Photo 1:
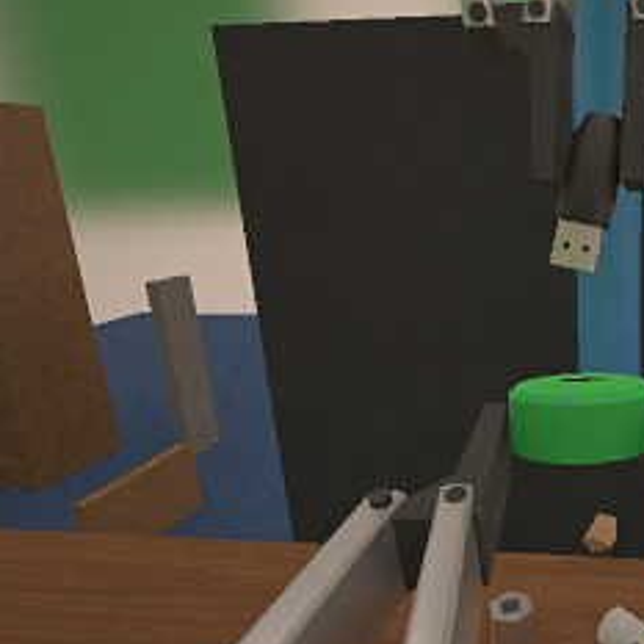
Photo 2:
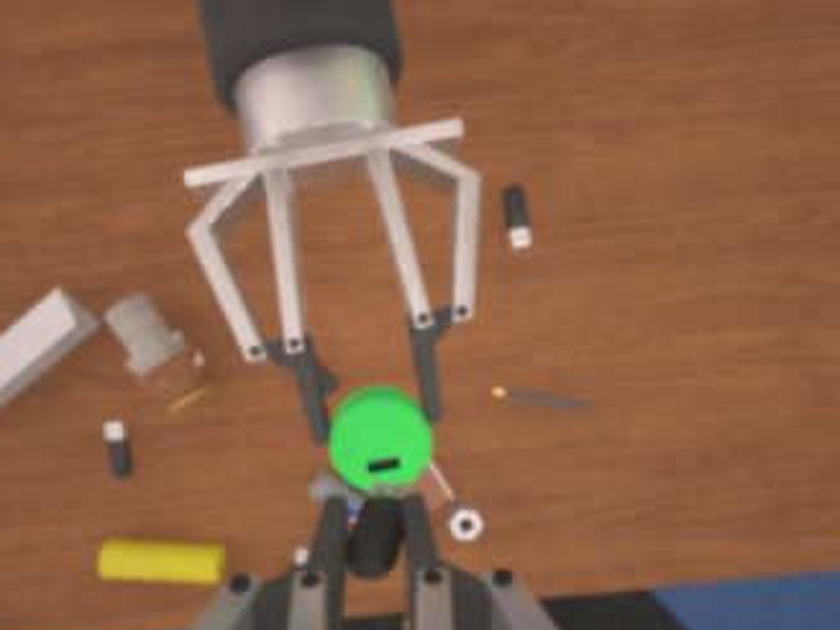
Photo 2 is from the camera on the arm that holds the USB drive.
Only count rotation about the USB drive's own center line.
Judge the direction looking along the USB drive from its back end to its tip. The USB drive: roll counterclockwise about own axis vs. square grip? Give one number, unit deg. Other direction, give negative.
0
